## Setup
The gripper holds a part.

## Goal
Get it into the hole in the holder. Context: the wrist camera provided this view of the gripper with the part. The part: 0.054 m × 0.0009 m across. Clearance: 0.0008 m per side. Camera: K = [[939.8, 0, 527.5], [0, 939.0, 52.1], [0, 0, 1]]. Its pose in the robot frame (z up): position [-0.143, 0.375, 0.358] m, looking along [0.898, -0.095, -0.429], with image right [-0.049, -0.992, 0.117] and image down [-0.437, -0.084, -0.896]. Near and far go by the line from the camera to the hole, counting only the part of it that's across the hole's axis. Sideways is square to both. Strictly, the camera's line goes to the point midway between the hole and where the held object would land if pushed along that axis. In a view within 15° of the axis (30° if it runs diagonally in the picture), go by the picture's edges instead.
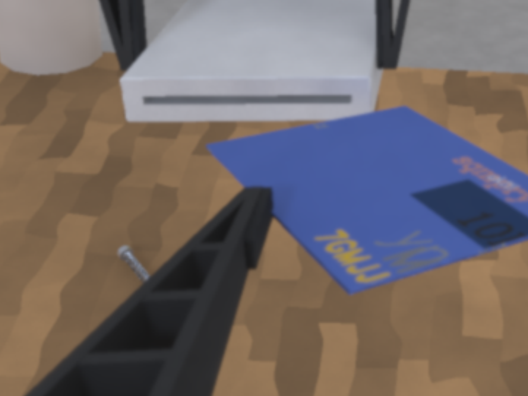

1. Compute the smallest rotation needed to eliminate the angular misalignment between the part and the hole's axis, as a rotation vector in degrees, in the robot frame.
[-2, -10, -30]
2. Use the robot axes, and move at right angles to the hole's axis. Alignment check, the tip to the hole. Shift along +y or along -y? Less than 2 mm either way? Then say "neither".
+y
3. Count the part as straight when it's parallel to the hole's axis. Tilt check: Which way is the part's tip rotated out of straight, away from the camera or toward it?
The tip is rotated 21° away from the camera.
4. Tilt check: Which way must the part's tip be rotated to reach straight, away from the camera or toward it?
The tip must be rotated 21° toward the camera.
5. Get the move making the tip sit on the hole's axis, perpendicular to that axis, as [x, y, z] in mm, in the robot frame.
[-0.1, 19.0, -0.8]
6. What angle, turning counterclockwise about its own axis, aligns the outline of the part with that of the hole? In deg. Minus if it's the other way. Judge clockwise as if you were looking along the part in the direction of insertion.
1
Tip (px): (311, 125)
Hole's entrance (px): (248, 99)
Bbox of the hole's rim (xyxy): [142, 94, 351, 104]
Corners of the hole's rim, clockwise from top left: (142, 96), (351, 94), (351, 103), (143, 104)
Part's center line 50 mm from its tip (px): (397, 188)
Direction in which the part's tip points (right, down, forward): [-0.56, -0.21, 0.80]
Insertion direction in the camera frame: [-0.06, -0.38, 0.92]
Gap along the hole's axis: 13.7 mm
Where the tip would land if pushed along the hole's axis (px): (319, 102)
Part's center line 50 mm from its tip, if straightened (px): (273, 232)
